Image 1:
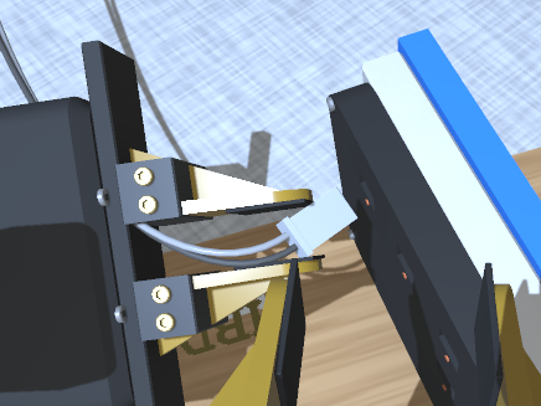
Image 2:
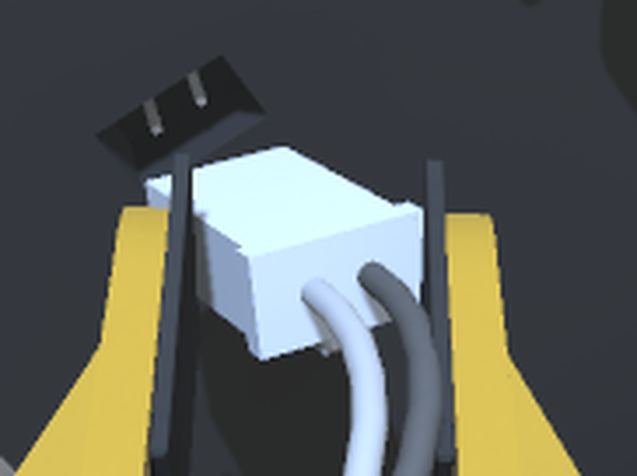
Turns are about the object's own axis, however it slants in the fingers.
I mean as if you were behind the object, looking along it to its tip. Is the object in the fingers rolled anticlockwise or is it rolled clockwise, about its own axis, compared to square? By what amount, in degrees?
8 degrees anticlockwise
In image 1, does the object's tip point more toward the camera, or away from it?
away
